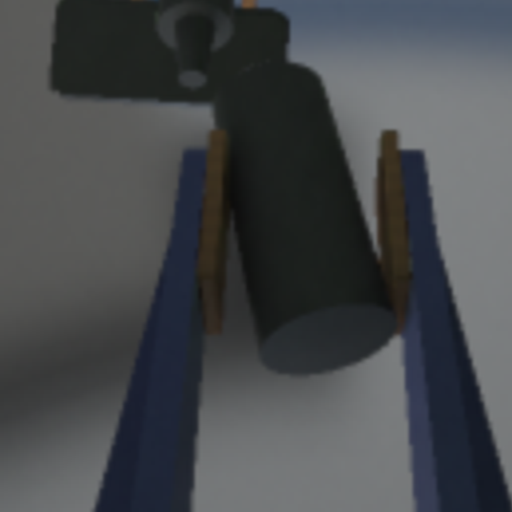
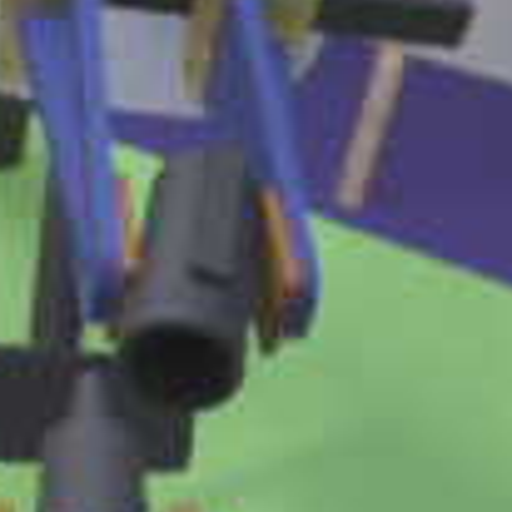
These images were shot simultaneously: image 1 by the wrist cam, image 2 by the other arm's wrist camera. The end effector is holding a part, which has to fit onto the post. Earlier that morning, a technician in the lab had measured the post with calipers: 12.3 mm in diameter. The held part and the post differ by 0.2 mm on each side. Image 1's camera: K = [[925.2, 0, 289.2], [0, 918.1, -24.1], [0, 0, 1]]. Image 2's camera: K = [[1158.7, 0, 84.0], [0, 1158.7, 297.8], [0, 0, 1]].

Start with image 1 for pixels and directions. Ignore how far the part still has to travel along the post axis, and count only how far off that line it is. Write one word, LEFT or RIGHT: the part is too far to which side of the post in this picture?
RIGHT
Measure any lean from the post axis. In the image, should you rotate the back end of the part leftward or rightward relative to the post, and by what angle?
Leftward, 9.6°
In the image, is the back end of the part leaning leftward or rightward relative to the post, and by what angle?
Rightward, 9.6°
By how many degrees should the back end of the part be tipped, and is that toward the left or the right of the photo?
9.6°, toward the left.
